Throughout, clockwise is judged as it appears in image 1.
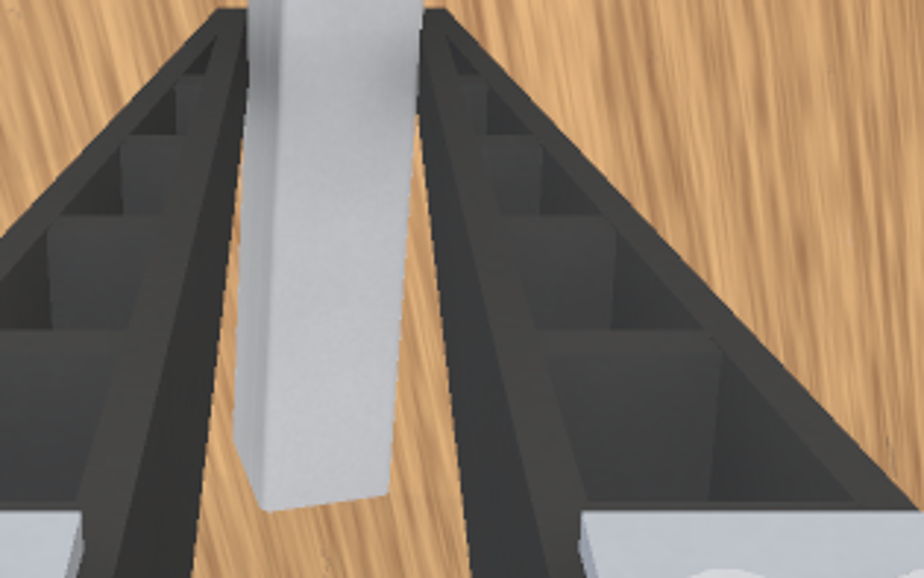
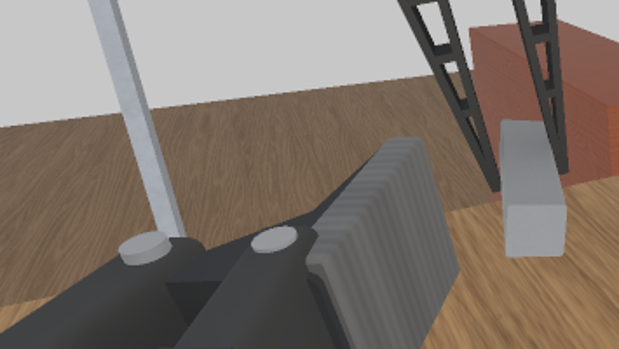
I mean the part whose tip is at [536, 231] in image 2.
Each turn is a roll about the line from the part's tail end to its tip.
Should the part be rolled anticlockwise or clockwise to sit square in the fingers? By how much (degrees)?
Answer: 17 deg clockwise
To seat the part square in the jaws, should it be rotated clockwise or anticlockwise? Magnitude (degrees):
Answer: 17 deg clockwise
